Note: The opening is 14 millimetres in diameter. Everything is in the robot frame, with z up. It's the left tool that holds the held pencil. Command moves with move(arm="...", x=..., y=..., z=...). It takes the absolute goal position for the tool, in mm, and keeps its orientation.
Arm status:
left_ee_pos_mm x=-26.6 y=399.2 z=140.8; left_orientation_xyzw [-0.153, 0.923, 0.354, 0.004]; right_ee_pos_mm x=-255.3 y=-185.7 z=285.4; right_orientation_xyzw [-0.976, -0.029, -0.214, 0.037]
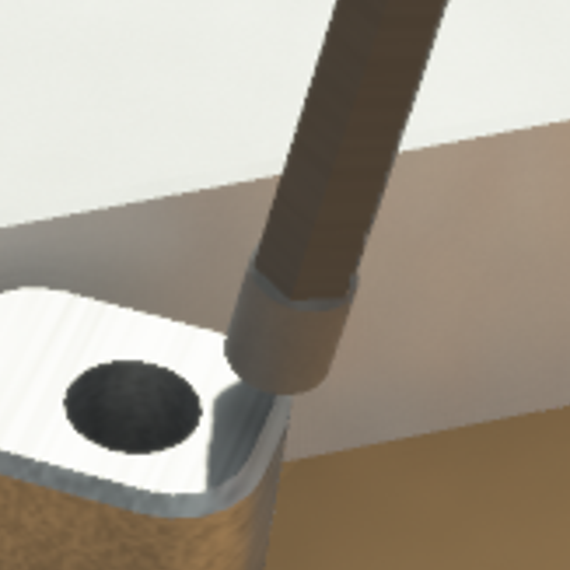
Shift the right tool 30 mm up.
move(arm="right", x=-255.3, y=-185.7, z=315.4)
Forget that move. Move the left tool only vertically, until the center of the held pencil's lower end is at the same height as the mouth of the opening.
move(arm="left", x=-26.6, y=399.2, z=137.3)
